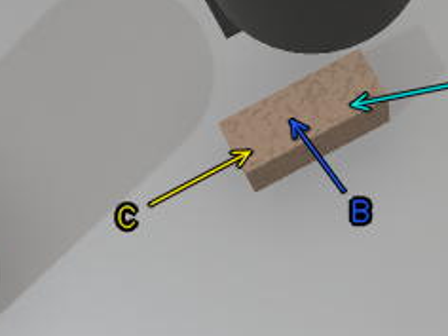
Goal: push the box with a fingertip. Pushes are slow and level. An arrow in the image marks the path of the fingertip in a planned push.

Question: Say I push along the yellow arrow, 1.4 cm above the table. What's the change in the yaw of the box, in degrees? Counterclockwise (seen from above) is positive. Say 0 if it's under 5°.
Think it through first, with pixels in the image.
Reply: The push goes from (150, 204) to (249, 152).
In the image, it goes mostly right.
The center of mass is at (306, 122).
The push's line passes through the center of mass.
Pushing right, through the center of mass, slides it with almost no turn.
Answer: 0
